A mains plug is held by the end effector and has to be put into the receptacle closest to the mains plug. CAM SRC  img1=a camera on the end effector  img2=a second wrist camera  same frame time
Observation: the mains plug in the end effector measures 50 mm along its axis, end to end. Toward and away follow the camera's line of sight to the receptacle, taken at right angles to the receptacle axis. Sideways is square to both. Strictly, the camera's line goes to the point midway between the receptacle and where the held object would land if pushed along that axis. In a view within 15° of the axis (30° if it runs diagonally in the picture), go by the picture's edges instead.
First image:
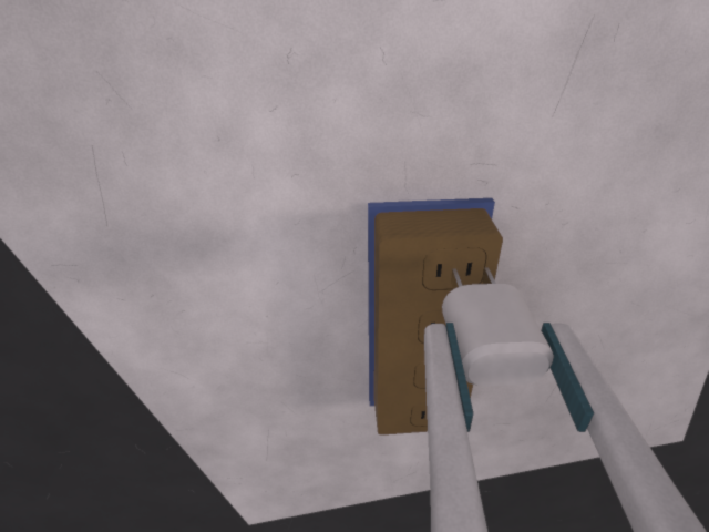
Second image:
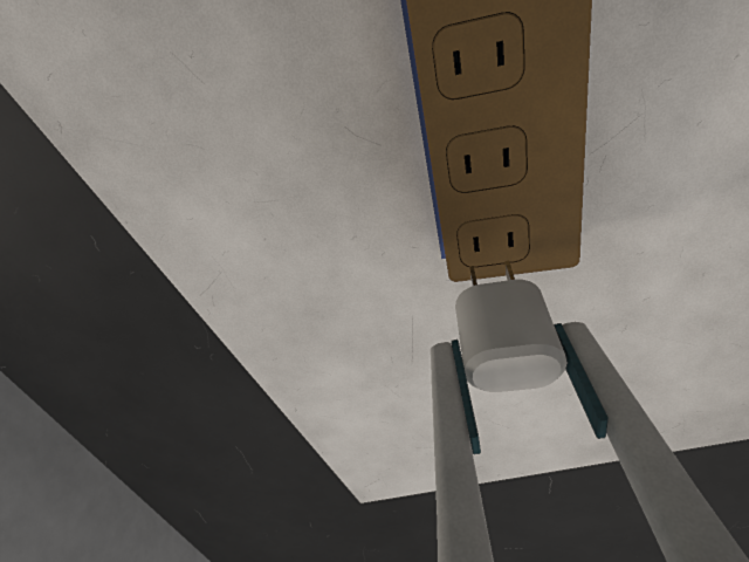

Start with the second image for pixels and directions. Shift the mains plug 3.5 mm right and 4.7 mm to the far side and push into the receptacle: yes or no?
No. That move goes the wrong way. Shift the mains plug 3.5 mm right and 4.7 mm to the near side. Then guide it straight in.

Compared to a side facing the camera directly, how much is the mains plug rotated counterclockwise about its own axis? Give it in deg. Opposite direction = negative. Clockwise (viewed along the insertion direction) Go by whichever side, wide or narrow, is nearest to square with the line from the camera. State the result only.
-7

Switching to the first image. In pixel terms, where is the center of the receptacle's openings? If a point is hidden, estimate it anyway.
(454, 269)

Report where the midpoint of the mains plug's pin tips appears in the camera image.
(469, 274)

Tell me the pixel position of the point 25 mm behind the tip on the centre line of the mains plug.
(486, 315)

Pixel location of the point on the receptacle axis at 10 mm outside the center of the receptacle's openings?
(459, 284)

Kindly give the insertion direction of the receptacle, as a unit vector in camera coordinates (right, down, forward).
[-0.08, -0.59, 0.80]

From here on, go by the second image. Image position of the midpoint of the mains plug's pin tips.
(489, 269)

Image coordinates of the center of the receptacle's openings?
(493, 242)

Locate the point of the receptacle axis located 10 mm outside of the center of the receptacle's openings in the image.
(496, 256)

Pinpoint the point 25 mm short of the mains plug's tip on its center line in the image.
(501, 314)

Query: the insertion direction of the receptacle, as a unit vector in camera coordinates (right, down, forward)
[0.08, -0.59, 0.80]

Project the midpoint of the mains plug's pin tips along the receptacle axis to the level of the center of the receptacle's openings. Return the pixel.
(486, 254)

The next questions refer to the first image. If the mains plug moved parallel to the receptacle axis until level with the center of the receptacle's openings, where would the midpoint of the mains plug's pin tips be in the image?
(462, 259)
